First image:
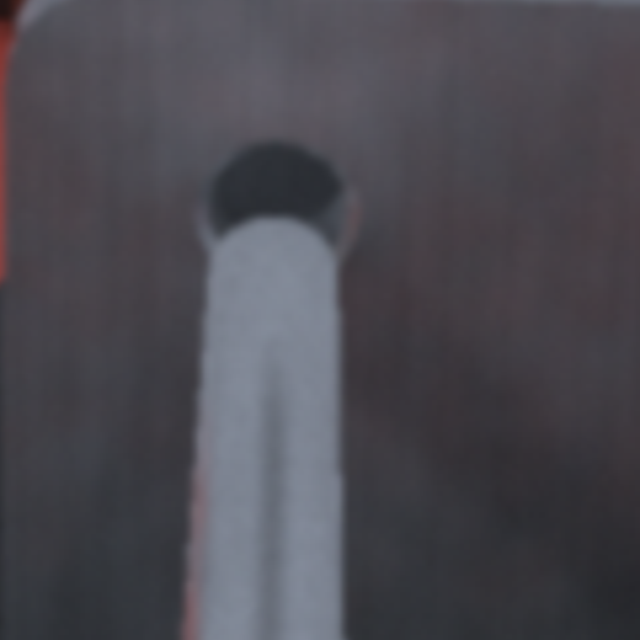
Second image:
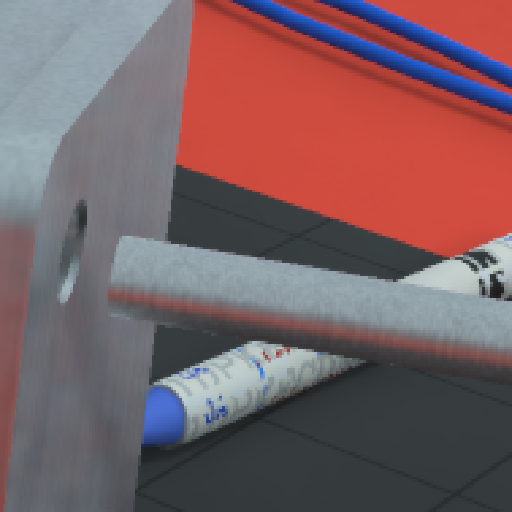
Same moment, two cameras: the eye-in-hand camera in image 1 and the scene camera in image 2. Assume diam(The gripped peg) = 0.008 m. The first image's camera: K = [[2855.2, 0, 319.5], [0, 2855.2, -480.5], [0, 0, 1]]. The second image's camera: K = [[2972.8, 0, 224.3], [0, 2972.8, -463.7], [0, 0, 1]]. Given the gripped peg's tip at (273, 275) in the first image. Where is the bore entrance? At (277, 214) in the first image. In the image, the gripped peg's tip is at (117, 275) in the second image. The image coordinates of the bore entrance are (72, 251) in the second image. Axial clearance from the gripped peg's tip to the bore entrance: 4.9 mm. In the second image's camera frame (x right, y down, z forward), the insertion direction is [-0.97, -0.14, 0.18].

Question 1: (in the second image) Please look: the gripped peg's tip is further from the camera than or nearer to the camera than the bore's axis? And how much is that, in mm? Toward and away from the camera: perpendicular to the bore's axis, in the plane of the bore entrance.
Further, 0.6 mm
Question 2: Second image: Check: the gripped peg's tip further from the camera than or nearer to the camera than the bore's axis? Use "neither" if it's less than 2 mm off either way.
neither
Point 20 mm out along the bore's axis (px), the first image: (263, 385)
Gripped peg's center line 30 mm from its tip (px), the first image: (265, 562)
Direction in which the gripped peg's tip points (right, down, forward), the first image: [0.00, -0.25, 0.97]
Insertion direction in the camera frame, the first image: [0.02, -0.26, 0.97]
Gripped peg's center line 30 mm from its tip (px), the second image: (410, 326)
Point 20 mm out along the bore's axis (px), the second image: (264, 288)
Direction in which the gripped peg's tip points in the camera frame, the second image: [-0.98, -0.13, 0.16]
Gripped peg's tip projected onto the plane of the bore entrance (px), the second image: (70, 266)
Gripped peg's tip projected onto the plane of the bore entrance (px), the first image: (276, 236)
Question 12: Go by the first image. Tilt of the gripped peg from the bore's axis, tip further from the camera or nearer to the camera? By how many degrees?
Further, 1 degree
